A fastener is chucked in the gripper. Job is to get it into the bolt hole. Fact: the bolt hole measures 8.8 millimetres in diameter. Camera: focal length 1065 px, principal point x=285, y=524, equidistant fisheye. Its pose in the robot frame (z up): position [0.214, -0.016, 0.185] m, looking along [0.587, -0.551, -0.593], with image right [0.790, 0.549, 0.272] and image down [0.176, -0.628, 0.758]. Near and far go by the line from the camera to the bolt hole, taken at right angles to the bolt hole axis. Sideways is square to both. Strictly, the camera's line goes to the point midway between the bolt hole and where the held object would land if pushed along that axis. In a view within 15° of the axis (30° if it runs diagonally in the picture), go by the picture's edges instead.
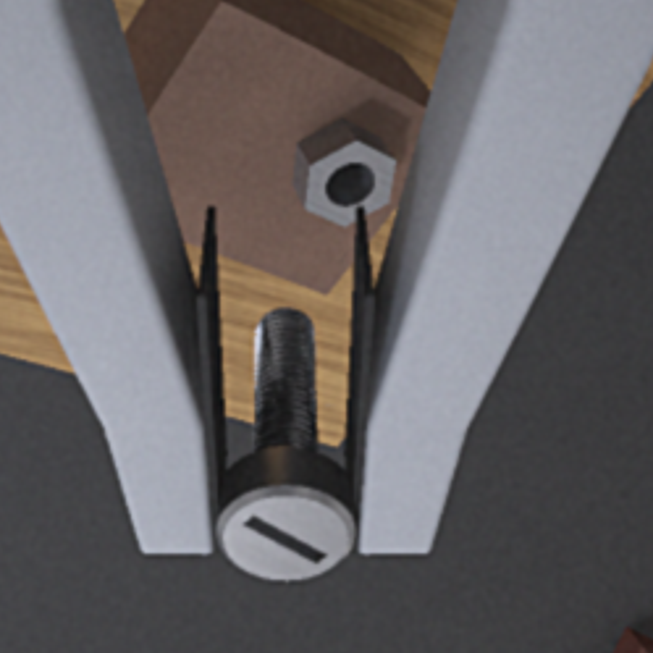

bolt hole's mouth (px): x=350, y=184
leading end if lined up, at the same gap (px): x=431, y=324
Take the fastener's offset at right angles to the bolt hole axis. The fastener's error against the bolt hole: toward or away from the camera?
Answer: Toward
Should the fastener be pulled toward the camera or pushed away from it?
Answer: pushed
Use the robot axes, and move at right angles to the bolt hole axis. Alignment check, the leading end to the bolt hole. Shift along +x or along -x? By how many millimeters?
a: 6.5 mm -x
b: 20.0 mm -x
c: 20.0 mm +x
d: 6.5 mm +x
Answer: c
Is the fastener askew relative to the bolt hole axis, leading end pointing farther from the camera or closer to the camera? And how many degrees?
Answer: farther, 10.6°
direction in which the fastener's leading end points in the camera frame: [0.00, -0.73, 0.68]
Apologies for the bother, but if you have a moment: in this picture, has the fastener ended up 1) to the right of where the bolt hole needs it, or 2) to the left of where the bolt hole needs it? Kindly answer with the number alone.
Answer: 2
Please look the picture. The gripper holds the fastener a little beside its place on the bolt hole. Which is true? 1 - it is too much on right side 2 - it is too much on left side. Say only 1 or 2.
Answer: 2
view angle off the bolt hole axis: 38.4°
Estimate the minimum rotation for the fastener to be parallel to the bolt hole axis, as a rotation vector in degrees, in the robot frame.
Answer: [-5, 16, 0]
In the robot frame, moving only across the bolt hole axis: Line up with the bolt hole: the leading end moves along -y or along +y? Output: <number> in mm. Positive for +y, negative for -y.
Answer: 9.0
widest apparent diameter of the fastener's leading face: 57 px
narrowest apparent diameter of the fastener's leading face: 45 px
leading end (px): x=285, y=329
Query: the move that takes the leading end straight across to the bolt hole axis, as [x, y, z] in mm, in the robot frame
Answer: [20.0, 9.0, 0.0]
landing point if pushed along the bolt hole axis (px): x=222, y=184
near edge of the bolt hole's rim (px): x=341, y=165
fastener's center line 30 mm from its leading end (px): x=285, y=486
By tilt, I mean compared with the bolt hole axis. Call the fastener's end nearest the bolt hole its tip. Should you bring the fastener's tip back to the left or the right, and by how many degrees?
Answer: The left, 12.6°
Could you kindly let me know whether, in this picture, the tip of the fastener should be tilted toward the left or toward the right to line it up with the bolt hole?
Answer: The tip should be tilted toward the left.
